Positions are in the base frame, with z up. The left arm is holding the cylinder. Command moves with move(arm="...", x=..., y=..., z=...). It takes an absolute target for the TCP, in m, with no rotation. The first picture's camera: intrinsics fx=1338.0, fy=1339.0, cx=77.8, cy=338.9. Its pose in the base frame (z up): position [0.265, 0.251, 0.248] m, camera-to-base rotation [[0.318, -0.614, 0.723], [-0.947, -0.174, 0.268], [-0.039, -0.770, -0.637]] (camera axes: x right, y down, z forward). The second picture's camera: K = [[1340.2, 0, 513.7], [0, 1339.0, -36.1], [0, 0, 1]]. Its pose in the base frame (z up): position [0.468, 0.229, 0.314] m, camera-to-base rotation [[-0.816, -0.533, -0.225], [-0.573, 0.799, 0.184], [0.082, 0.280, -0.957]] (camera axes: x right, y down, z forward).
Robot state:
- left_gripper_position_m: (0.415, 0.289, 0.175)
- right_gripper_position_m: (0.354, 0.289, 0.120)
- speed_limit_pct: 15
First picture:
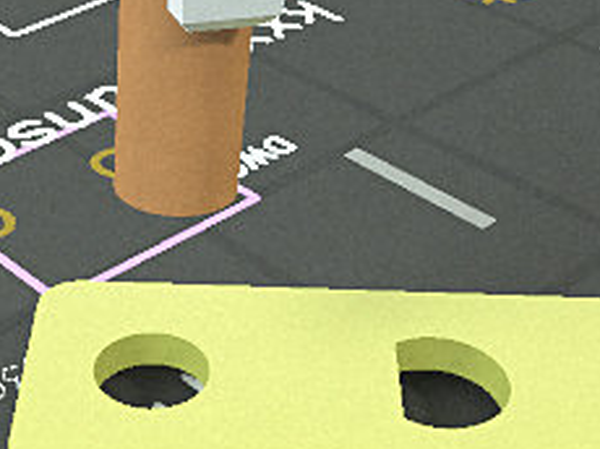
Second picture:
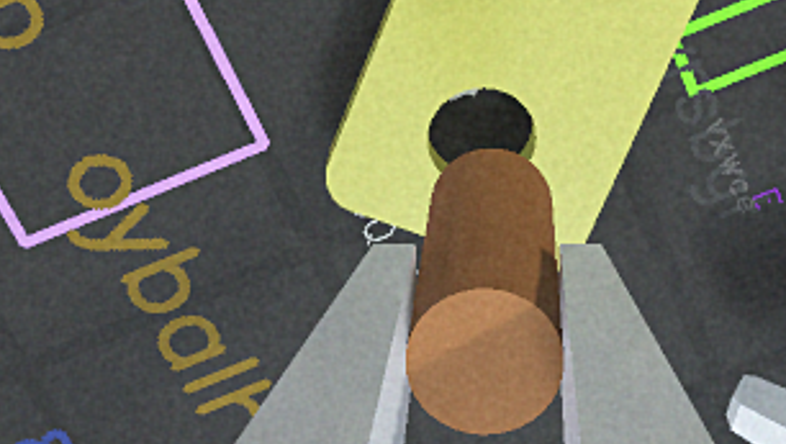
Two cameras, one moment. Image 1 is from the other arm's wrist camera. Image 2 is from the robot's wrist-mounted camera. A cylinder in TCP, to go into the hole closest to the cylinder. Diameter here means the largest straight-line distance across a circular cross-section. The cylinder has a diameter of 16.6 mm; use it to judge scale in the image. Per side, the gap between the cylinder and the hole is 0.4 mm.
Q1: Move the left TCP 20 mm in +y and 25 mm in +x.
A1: move(arm="left", x=0.440, y=0.309, z=0.175)

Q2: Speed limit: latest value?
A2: 15%
